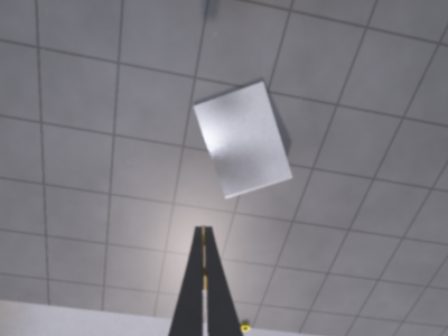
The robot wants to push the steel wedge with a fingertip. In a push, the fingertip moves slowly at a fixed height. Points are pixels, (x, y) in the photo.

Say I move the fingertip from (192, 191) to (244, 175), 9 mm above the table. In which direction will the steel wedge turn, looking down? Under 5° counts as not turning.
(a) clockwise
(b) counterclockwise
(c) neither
b
